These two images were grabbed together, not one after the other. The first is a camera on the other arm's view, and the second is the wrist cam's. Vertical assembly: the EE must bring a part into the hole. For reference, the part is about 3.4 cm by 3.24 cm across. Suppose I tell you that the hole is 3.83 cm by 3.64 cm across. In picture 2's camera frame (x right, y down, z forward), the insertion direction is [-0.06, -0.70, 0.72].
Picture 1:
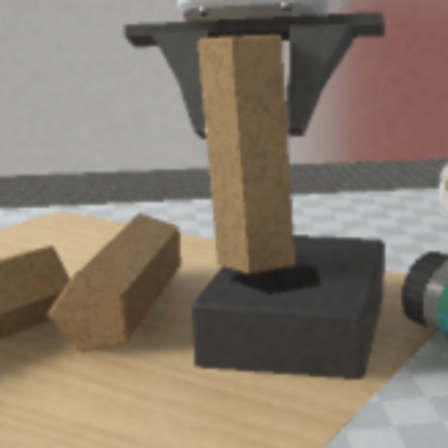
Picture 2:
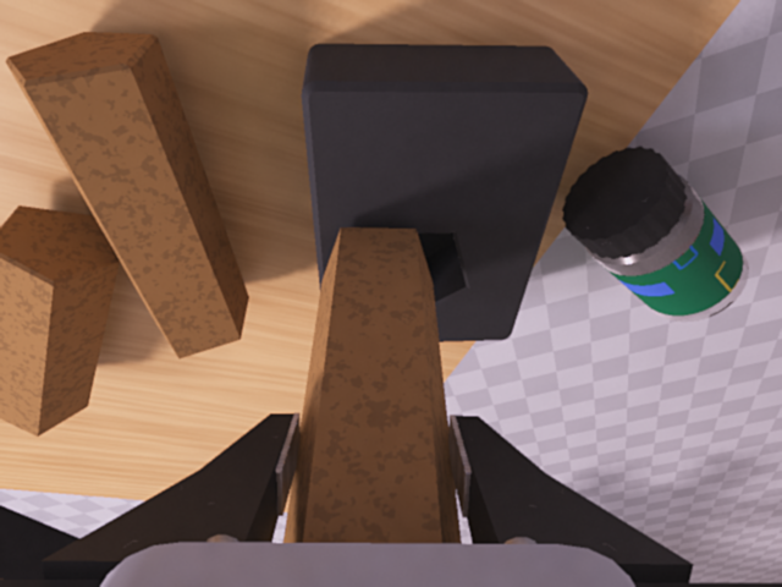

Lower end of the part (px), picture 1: (259, 262)
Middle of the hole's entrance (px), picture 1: (280, 276)
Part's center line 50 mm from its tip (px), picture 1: (250, 147)
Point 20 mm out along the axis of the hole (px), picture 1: (279, 231)
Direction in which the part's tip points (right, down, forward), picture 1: [0.05, 0.96, 0.29]
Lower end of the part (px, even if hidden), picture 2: (377, 266)
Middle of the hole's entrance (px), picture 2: (410, 276)
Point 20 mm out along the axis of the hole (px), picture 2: (416, 323)
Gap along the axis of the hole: 3 mm
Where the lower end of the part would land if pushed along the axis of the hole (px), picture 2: (377, 259)
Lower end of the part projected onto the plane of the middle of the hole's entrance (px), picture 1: (259, 269)

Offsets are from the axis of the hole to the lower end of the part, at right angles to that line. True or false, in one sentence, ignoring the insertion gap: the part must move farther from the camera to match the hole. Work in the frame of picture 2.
True, it must move farther from the camera.

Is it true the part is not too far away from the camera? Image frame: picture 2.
Yes

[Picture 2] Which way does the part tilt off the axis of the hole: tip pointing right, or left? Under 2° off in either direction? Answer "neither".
Right

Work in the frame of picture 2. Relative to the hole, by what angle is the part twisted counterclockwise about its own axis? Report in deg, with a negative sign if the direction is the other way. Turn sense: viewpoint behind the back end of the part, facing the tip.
0

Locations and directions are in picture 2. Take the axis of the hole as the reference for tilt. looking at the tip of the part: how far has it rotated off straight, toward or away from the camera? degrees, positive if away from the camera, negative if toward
+3°

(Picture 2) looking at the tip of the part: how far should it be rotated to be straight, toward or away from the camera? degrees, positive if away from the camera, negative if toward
-3°
